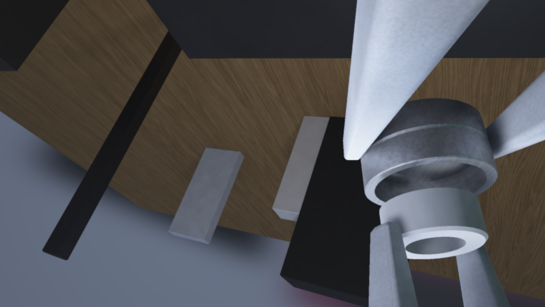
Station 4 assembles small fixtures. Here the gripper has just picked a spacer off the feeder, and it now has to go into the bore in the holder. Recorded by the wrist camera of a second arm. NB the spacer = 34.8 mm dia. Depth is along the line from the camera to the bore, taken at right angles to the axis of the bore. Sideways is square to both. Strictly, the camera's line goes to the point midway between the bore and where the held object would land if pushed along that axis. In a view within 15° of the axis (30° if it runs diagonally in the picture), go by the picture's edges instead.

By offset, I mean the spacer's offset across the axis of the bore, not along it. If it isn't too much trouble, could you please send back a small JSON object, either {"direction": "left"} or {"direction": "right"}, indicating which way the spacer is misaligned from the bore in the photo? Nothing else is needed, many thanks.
{"direction": "left"}
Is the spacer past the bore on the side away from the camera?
Yes
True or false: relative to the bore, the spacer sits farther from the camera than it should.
True
